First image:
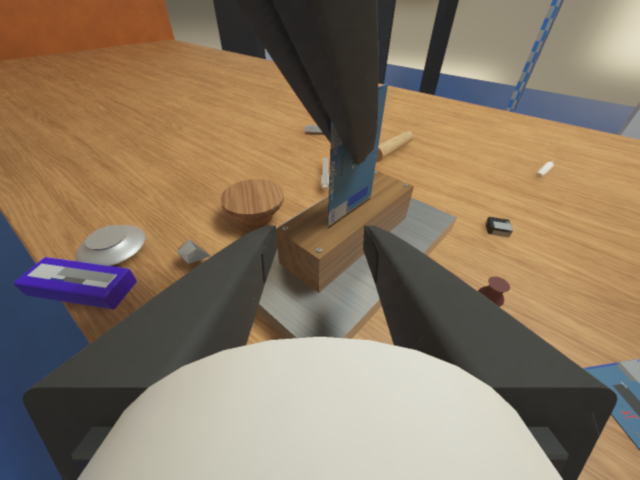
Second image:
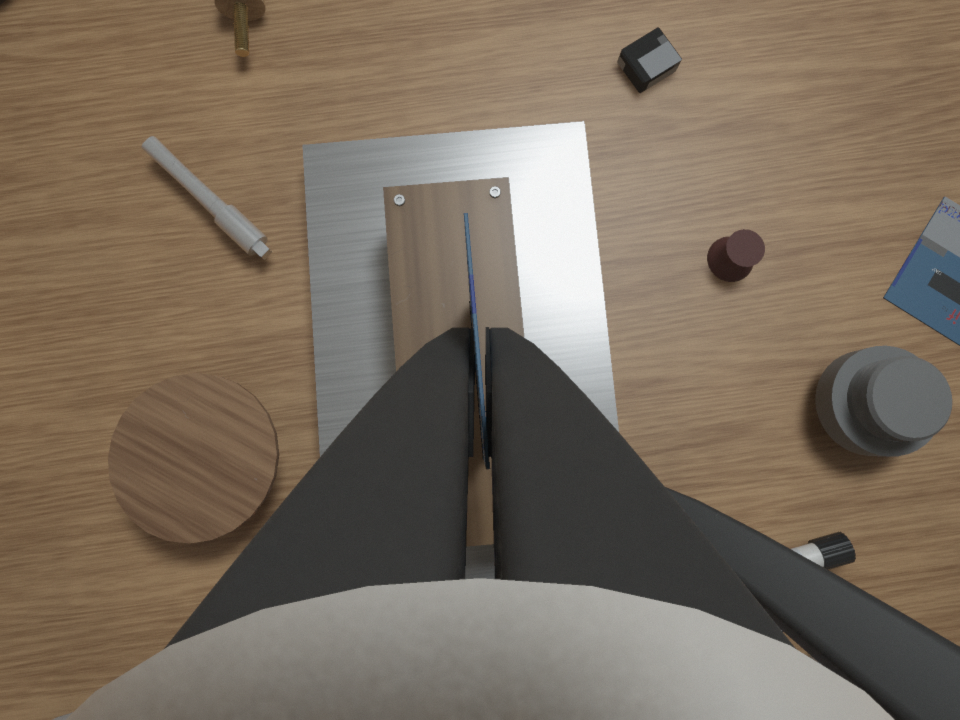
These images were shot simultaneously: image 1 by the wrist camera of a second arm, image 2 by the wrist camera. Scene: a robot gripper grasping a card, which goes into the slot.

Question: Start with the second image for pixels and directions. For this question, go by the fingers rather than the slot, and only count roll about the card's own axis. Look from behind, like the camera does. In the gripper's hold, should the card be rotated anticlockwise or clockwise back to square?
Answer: It should be rotated clockwise by 5 degrees.
